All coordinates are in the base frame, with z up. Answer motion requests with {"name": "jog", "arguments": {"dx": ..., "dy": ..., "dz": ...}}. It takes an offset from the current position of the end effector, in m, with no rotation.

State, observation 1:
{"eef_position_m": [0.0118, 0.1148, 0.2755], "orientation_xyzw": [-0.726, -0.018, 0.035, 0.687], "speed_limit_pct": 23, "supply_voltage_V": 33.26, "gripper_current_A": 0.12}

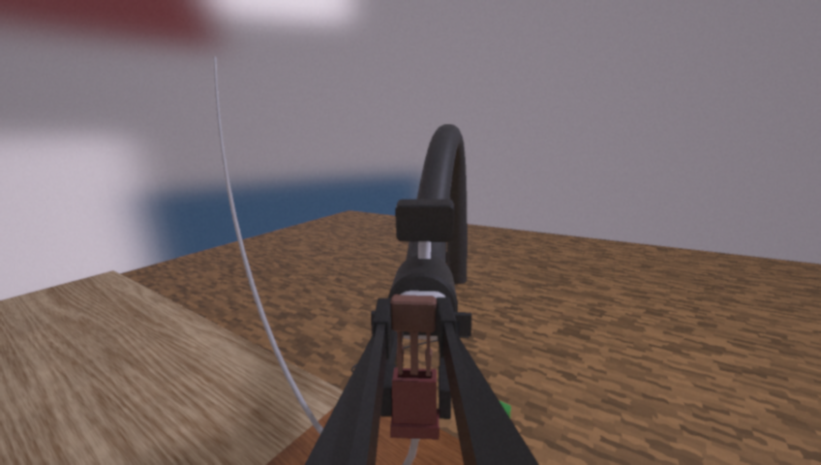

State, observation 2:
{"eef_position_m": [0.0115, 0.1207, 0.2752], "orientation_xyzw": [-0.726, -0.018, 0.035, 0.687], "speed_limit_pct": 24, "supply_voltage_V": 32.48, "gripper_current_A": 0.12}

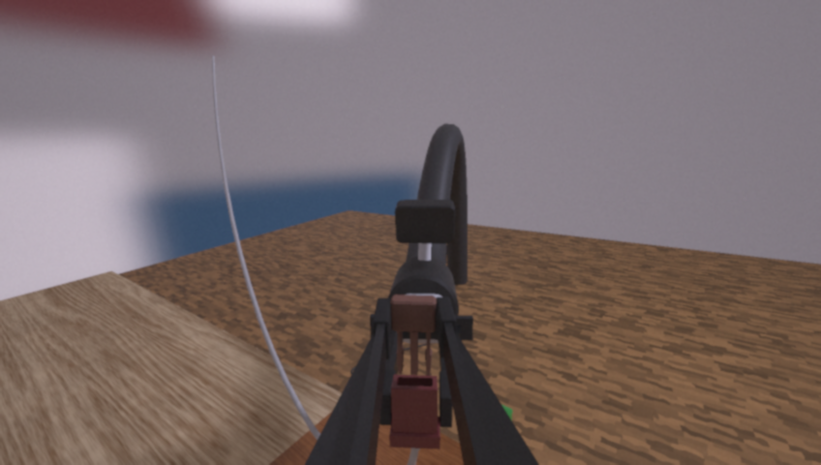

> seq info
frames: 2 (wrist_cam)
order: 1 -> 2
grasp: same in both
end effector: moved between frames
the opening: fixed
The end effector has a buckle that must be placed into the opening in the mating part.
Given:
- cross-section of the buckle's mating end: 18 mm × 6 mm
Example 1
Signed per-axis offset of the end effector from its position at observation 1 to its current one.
[-0.0003, 0.0059, -0.0003]
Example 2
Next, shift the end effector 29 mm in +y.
{"name": "jog", "arguments": {"dx": 0.0000, "dy": 0.0290, "dz": 0.0000}}
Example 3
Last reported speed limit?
24%
